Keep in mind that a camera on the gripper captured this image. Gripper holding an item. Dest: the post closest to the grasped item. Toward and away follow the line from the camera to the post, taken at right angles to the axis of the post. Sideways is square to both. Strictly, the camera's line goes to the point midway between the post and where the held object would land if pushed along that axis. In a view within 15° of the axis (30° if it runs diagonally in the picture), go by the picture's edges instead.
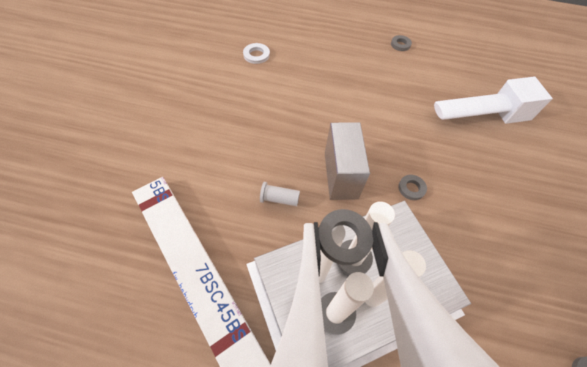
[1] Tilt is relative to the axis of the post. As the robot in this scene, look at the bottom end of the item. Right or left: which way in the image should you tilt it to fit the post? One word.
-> right

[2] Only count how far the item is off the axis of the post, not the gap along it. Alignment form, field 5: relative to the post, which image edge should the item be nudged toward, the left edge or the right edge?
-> Left edge

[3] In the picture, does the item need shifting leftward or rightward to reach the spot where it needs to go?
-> It needs shifting leftward.

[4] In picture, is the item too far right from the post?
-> Yes

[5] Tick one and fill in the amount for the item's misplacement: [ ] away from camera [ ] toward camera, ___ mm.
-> Toward camera, 2.2 mm

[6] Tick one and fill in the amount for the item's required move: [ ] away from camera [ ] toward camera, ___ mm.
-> Away from camera, 2.2 mm
